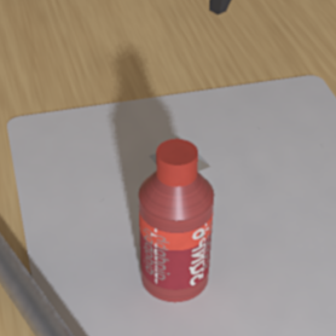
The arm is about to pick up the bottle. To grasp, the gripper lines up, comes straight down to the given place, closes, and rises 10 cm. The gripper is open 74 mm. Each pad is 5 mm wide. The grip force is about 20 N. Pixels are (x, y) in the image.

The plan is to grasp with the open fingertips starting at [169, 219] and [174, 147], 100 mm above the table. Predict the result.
It's held firmly, and lifts cleanly.
